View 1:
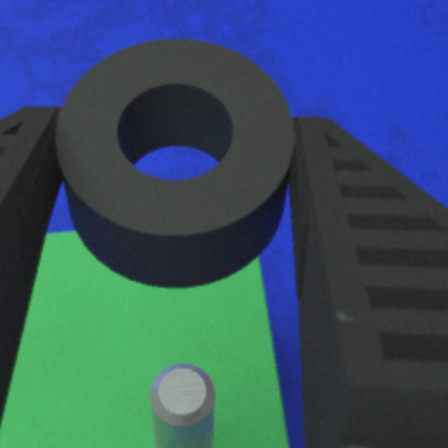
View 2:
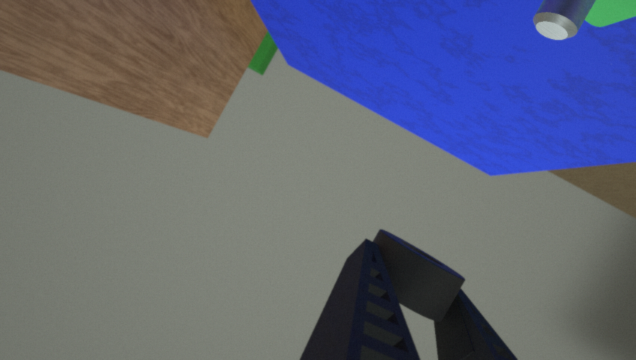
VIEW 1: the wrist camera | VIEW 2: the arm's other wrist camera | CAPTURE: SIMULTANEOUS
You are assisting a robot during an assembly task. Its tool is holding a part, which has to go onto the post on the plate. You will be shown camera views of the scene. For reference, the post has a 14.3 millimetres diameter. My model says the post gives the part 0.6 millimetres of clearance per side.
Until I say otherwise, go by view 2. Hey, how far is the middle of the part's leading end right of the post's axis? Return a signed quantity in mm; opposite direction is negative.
0
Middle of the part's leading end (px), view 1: (177, 190)
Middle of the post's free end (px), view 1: (182, 391)
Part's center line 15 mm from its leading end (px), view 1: (175, 132)
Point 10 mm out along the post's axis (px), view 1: (181, 374)
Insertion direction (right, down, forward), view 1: [-0.01, 0.56, 0.83]
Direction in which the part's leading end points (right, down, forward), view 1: [-0.01, 0.56, 0.83]
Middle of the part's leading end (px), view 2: (421, 252)
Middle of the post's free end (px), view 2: (551, 30)
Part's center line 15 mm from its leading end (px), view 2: (399, 291)
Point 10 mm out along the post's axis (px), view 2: (535, 57)
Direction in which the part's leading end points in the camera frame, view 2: [0.49, -0.87, -0.03]
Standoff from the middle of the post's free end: 85 mm
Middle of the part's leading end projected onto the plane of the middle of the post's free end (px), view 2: (551, 30)
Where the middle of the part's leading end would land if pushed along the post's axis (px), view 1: (184, 392)
